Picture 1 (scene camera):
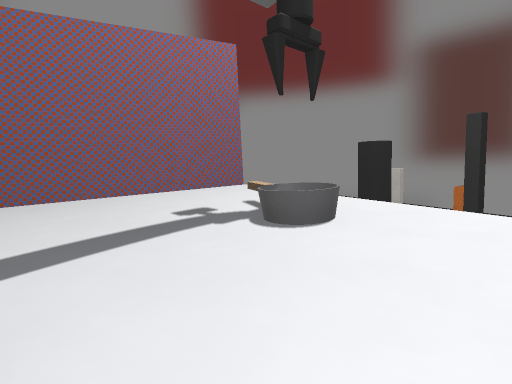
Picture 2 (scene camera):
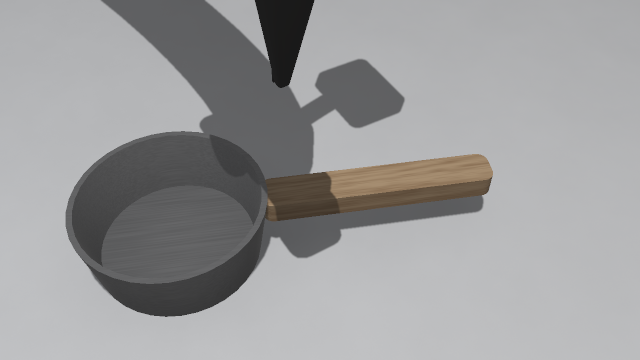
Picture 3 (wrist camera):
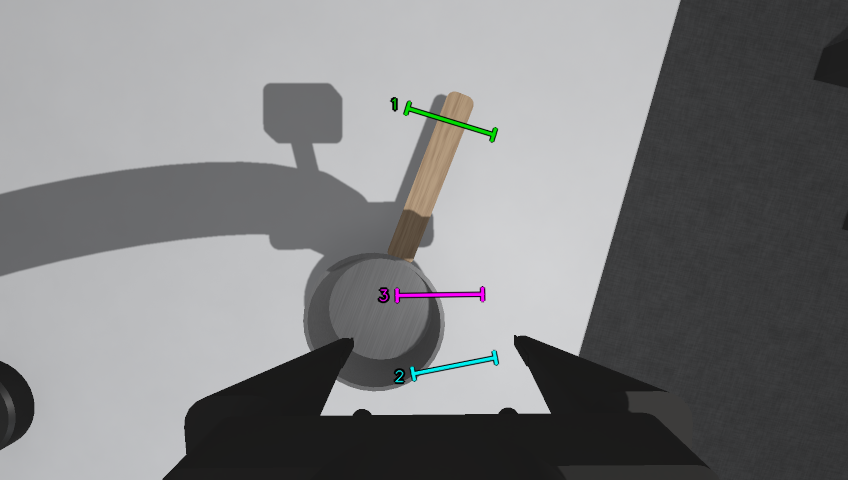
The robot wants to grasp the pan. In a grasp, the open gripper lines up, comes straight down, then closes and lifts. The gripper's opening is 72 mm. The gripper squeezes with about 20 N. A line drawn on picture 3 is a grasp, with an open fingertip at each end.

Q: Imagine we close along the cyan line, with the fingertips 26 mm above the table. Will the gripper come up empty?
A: Yes.

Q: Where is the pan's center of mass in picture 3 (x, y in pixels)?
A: [383, 300]
